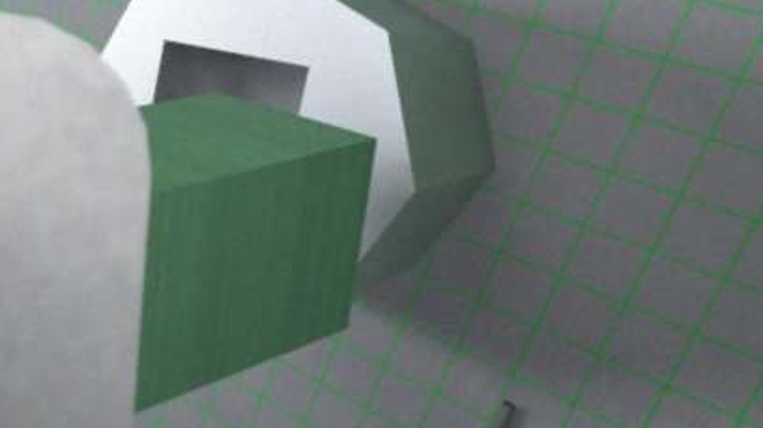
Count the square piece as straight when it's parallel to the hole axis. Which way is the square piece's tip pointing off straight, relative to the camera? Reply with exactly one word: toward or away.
toward
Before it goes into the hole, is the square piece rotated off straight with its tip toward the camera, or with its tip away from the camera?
It's rotated with its tip toward the camera.
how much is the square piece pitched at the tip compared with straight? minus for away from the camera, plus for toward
+17°
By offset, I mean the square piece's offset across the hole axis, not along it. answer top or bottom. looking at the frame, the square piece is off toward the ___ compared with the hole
bottom
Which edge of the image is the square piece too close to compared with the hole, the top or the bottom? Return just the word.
bottom
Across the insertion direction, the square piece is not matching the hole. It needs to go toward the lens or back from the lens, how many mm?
Back from the lens, 21 mm.
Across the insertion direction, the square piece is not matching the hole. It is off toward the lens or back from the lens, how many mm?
Toward the lens, 21 mm.
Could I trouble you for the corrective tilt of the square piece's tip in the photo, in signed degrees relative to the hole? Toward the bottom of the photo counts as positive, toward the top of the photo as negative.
+4°
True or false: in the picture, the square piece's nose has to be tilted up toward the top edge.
False
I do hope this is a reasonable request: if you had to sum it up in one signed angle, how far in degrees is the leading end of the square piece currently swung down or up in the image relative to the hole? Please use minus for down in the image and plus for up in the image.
+4°
